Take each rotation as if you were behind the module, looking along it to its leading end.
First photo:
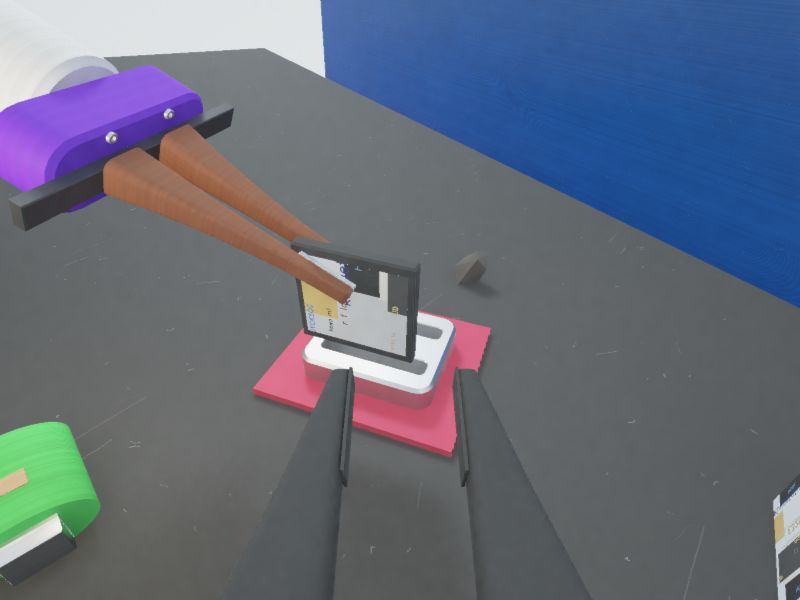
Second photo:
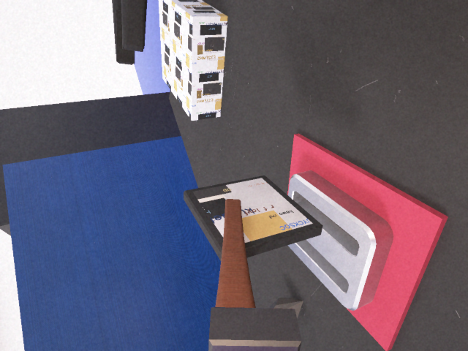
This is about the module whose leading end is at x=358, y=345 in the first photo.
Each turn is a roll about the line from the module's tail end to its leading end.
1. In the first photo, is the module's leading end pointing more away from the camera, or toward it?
Away

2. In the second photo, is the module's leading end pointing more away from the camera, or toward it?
Away
